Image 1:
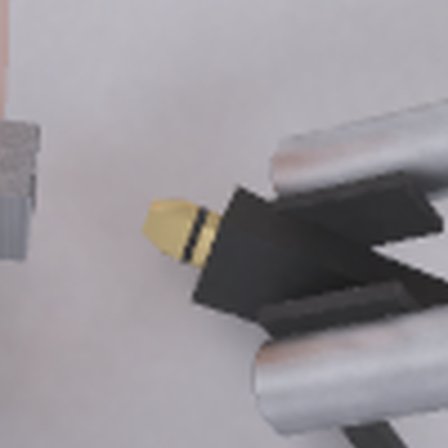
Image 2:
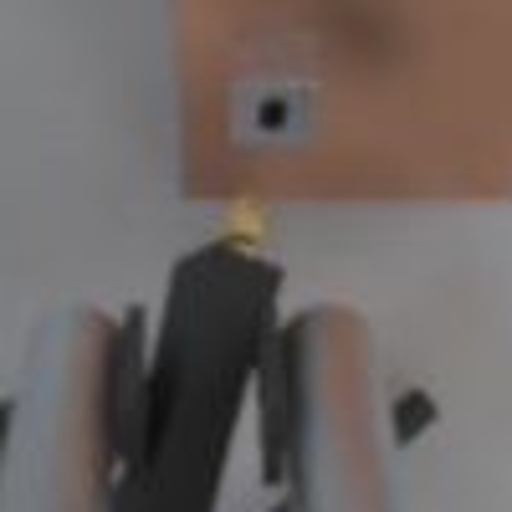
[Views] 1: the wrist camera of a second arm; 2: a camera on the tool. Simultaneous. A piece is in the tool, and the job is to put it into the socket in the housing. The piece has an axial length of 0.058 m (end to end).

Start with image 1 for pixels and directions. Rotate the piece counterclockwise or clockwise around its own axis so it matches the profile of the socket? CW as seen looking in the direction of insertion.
counterclockwise

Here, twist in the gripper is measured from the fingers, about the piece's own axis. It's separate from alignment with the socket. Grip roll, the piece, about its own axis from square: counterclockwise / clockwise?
clockwise

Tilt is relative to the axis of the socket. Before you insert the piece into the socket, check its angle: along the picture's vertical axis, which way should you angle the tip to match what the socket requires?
Down

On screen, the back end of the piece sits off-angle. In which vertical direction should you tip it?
Up

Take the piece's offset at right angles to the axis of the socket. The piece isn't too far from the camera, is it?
No, it isn't.

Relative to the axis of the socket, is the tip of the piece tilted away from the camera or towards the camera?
away

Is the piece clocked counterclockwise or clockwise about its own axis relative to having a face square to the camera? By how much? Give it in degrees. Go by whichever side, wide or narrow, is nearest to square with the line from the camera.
Can't tell exactly from this view: somewhere between 4 degrees counterclockwise and 36 degrees counterclockwise. I'd look again from closer, or from another side.
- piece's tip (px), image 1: [147, 216]
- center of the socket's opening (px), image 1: [33, 194]
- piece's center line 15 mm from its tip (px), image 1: [253, 259]
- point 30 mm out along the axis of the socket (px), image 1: [256, 223]
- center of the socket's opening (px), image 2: [272, 115]
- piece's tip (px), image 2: [246, 200]
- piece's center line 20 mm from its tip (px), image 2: [207, 343]
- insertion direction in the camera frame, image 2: [0.00, -0.91, 0.42]
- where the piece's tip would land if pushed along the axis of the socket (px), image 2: [244, 98]
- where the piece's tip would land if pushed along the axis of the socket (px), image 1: [30, 201]

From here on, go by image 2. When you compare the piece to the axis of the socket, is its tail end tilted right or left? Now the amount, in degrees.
15 degrees left

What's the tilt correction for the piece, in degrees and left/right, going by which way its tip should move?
15° left
